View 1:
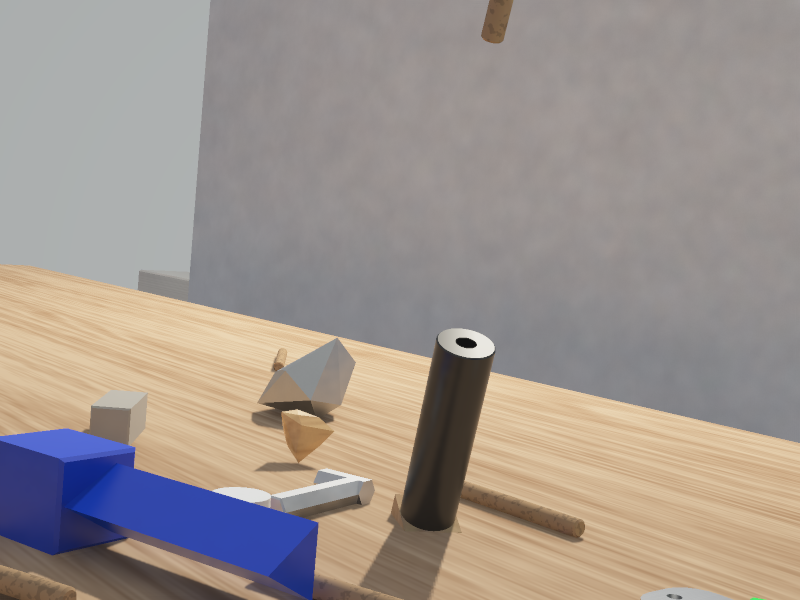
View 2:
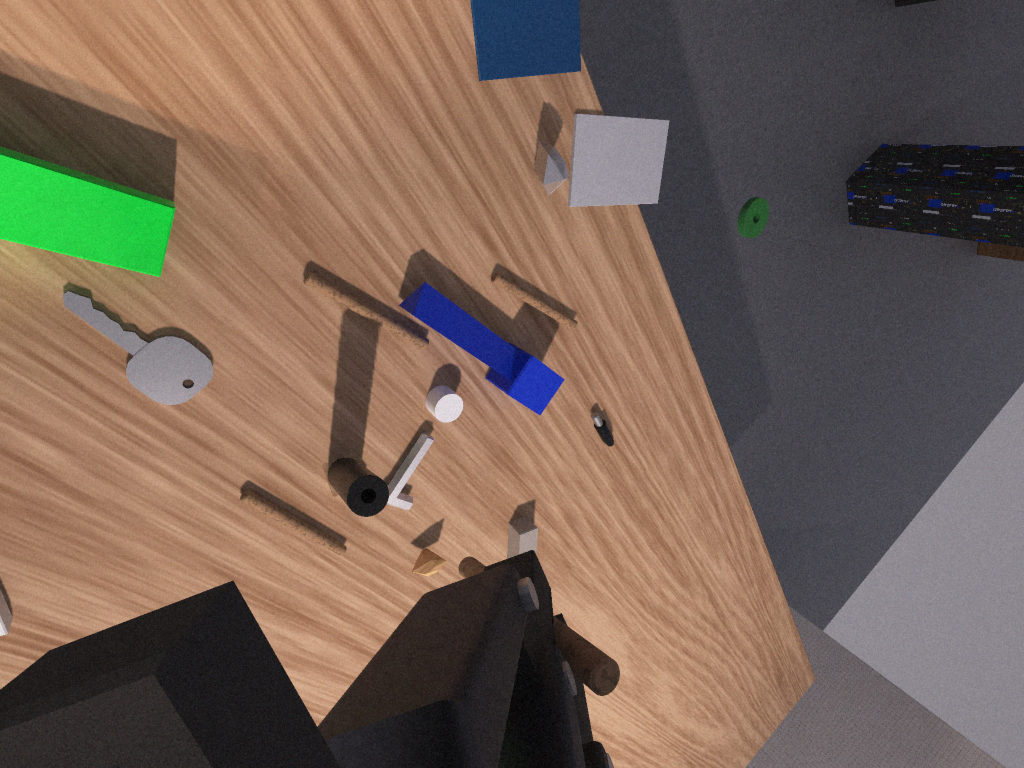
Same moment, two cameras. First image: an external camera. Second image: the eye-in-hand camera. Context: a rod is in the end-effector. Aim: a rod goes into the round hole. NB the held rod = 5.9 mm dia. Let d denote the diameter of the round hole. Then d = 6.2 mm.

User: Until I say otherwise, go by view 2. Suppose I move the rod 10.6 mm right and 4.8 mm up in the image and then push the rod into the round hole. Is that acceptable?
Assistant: No. That move goes the wrong way. Tilt the rod's tail end 2.2° right and 2.7° down in the image, pivoting on its tip. Move the rod 10.6 mm left and 4.8 mm up in the image. Then push it straight in.
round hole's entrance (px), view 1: [466, 342]
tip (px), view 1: [491, 40]
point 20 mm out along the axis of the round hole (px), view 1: [480, 280]
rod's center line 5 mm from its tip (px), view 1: [496, 21]
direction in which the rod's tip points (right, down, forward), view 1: [-0.20, 0.85, 0.50]
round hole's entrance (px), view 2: [368, 496]
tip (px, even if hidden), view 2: [467, 566]
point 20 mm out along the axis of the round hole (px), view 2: [379, 506]
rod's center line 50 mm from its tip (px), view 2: [555, 637]
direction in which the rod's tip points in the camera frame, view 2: [-0.41, 0.05, 0.91]
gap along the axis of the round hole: 83.8 mm
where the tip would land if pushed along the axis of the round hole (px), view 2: [394, 505]
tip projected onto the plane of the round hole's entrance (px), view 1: [432, 326]
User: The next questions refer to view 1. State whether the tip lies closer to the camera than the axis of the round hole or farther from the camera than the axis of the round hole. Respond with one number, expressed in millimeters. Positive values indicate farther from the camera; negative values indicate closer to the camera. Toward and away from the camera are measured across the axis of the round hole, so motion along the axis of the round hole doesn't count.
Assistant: 5.2
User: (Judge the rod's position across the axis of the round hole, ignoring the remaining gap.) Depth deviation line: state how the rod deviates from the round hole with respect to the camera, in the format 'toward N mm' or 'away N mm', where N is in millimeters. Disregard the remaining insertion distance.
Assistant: away 5.2 mm
